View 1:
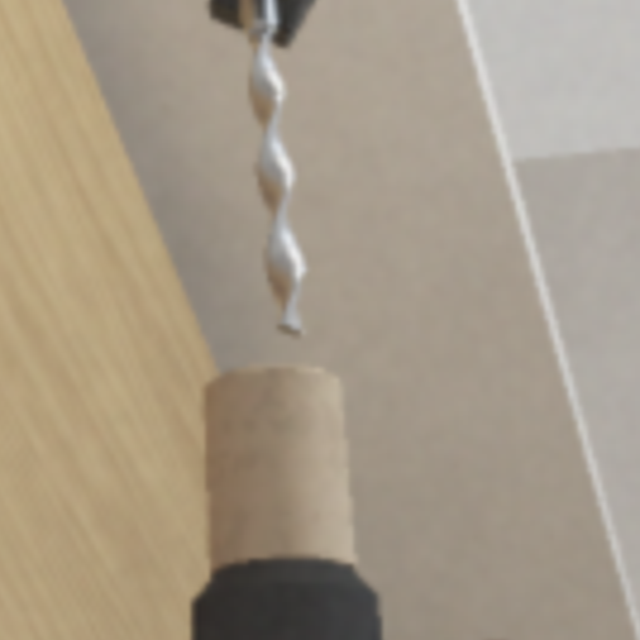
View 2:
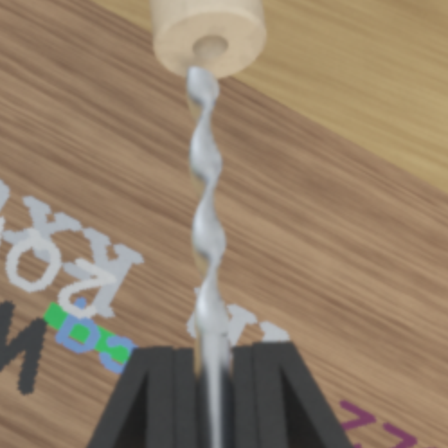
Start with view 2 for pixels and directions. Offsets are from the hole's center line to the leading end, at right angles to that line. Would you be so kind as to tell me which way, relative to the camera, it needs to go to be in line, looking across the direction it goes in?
Away from the camera
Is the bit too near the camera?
Yes
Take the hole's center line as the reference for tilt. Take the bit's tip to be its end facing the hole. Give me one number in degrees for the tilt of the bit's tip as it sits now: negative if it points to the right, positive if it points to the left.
-3°
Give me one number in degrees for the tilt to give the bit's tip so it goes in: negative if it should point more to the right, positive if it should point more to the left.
+3°
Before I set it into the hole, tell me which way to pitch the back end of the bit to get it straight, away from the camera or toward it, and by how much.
Toward the camera by 2°
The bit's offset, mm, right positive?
-1.1 mm
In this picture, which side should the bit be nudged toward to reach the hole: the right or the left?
It should be nudged toward the right.
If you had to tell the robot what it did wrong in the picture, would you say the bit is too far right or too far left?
I'd say it's too far left.
